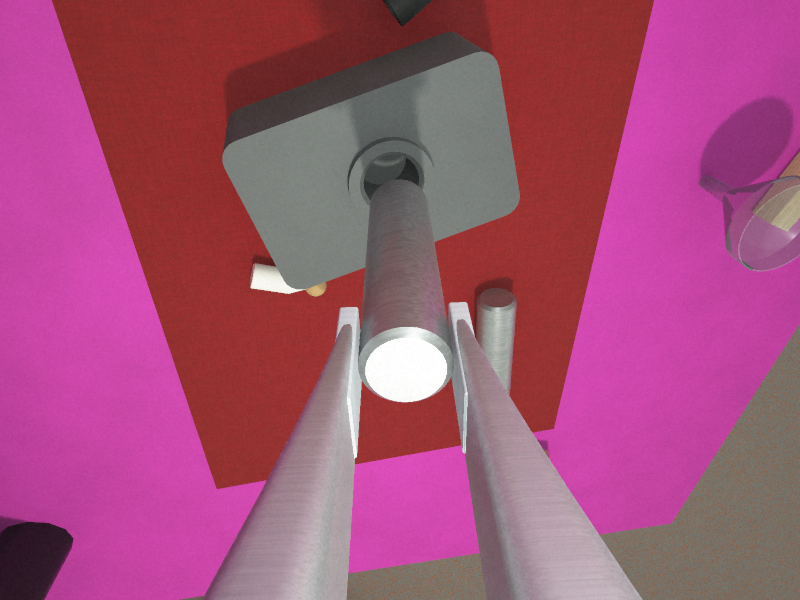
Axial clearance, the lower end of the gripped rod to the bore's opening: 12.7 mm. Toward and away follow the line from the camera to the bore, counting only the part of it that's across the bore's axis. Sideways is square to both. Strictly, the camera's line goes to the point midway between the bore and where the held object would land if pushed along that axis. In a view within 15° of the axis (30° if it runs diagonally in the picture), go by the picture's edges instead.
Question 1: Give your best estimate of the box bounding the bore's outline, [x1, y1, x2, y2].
[364, 156, 419, 209]
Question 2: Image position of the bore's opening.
[392, 183]
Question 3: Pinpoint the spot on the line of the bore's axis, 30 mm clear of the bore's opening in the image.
[407, 213]
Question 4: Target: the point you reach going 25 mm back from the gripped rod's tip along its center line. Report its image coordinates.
[400, 230]
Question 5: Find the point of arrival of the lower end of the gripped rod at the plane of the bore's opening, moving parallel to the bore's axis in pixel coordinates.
[393, 193]
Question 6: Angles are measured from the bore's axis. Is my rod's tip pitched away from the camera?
Yes.
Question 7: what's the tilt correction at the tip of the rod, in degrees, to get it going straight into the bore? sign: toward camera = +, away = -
+8°
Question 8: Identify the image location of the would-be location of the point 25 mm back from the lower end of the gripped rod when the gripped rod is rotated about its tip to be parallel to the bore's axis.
[412, 233]
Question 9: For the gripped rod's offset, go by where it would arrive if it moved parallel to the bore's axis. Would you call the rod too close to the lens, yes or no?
No
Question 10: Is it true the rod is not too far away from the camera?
No
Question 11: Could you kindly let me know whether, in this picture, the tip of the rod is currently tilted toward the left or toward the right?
The tip is tilted toward the right.
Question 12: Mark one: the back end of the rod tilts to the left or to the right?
left
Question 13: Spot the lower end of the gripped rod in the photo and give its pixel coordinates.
[398, 205]
